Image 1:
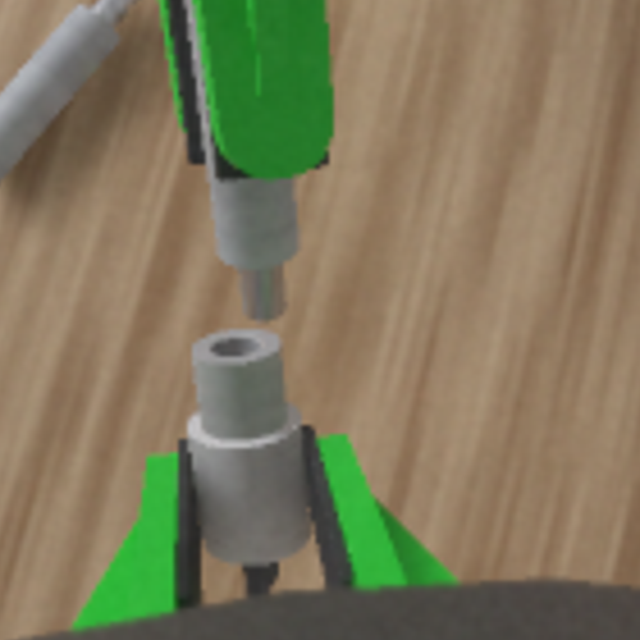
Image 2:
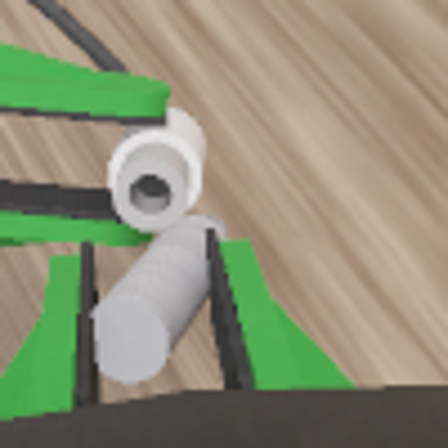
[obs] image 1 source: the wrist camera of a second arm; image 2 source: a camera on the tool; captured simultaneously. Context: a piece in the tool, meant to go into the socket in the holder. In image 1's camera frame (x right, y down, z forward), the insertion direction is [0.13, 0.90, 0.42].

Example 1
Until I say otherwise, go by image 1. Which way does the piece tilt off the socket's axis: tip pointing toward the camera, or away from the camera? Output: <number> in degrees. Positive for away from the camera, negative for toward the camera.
10

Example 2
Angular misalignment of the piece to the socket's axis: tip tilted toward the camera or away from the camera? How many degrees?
Away, 10°

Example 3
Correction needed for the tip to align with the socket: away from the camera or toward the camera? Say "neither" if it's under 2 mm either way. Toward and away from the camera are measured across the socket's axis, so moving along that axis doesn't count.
Toward

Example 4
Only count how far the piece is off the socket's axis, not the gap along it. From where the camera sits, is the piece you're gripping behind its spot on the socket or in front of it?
Behind

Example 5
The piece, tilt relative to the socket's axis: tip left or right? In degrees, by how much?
0°

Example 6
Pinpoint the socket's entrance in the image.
(235, 346)

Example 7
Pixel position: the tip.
(265, 310)

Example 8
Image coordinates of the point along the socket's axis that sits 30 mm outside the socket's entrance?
(203, 73)

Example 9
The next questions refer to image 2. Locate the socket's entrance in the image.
(150, 195)

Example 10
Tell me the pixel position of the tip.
(208, 233)

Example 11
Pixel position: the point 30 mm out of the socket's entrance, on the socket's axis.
(128, 275)

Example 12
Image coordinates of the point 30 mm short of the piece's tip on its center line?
(148, 310)

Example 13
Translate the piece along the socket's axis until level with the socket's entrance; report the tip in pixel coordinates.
(208, 231)

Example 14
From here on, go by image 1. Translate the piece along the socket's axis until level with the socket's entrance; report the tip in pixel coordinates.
(265, 315)

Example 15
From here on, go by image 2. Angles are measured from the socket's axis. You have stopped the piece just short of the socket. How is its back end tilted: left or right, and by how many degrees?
Left, 10°

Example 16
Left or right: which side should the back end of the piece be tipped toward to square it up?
Right
